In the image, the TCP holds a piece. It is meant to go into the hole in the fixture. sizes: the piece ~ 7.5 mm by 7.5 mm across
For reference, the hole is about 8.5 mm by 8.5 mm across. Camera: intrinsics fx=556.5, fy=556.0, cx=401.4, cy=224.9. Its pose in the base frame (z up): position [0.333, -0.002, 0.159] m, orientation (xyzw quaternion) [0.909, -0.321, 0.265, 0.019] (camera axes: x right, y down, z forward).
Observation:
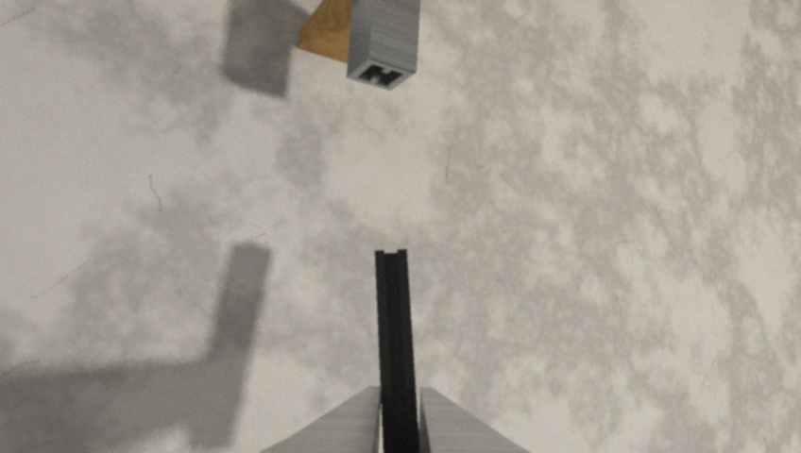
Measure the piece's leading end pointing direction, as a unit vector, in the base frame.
[0.69, 0.69, -0.23]
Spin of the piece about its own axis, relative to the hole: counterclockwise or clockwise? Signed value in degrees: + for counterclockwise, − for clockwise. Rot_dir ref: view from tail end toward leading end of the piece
29.1
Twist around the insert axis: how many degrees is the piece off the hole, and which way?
29.1°, counterclockwise
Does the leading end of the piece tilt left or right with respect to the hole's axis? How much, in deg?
Left, 6.0°
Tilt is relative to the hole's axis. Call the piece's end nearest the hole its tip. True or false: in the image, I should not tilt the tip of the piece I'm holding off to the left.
True
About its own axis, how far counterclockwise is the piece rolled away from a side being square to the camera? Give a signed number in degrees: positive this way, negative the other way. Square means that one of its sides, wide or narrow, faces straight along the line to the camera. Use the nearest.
-0.6
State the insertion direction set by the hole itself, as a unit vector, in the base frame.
[0.71, 0.71, 0.00]
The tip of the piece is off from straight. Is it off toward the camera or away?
away
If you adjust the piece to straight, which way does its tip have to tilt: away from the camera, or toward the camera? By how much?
Toward the camera, 11.6 degrees
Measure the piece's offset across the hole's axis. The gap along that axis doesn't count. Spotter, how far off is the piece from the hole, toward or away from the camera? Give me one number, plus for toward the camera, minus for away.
-1.1 mm
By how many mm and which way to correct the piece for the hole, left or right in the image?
5.3 mm left
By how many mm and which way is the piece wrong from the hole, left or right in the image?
5.3 mm right
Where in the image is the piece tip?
(390, 254)
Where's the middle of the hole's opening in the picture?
(380, 76)
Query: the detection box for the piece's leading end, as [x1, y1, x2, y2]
[374, 249, 406, 260]
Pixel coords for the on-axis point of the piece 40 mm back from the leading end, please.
(400, 435)
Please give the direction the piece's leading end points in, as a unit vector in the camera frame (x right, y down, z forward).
[-0.06, -0.93, 0.38]
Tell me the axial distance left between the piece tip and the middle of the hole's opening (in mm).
44.3 mm
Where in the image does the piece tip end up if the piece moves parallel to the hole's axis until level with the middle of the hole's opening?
(401, 79)
